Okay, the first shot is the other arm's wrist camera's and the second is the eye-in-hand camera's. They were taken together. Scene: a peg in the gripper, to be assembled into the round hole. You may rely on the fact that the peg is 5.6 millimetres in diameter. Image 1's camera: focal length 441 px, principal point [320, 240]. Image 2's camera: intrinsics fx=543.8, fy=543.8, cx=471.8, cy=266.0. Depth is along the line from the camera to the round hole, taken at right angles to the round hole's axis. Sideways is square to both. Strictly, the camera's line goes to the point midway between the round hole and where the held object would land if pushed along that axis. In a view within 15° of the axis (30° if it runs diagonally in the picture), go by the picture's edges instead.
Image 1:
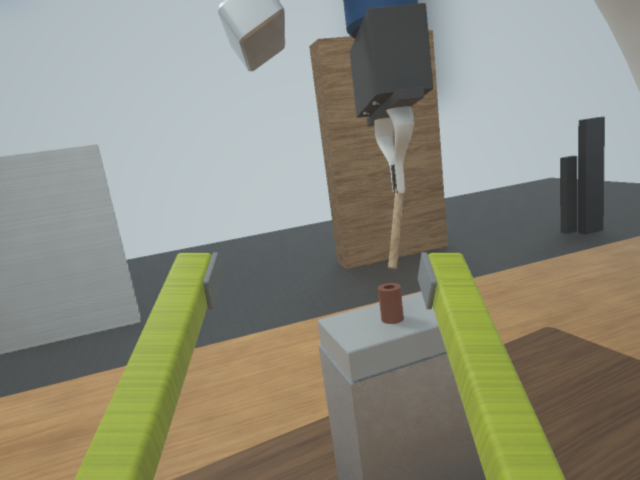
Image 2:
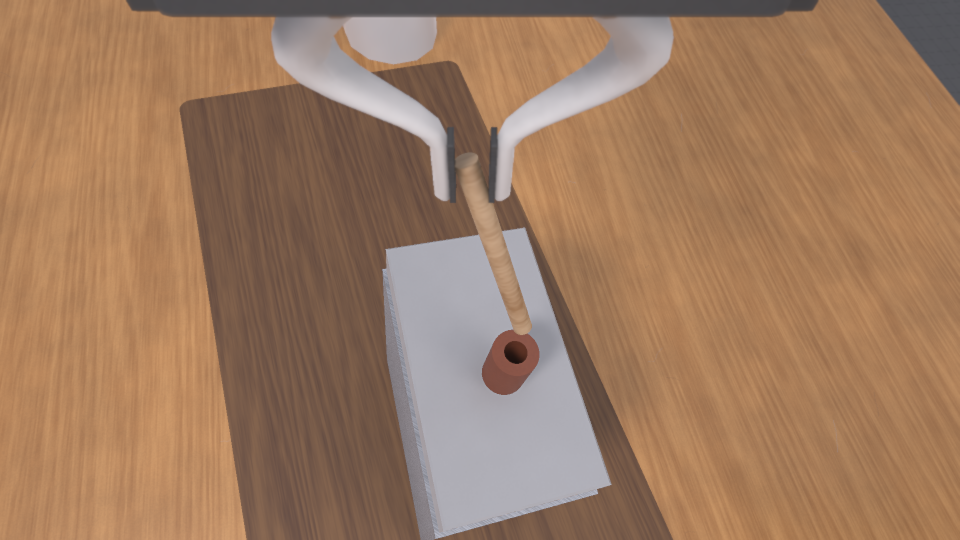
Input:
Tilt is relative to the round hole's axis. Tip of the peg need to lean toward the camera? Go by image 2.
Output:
No
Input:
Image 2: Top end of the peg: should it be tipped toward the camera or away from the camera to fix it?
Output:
toward
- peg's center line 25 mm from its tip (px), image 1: [396, 230]
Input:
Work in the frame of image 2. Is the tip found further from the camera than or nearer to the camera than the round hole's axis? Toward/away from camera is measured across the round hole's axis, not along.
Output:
further
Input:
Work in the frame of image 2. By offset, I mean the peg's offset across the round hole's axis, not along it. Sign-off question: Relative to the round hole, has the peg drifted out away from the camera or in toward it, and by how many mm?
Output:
Out away from the camera, 2.9 mm
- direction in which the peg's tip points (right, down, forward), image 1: [-0.12, 0.98, -0.18]
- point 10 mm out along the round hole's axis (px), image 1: [387, 272]
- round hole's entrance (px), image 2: [515, 352]
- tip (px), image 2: [522, 327]
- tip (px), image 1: [392, 267]
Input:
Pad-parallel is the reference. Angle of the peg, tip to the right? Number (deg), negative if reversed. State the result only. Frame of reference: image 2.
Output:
15.5
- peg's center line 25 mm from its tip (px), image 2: [503, 270]
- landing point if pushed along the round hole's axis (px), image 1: [394, 285]
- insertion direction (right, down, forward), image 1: [0.13, 0.96, 0.23]
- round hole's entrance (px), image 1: [389, 286]
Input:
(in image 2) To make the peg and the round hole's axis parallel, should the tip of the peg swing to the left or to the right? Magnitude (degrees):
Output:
left, 27.8°
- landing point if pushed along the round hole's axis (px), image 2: [514, 341]
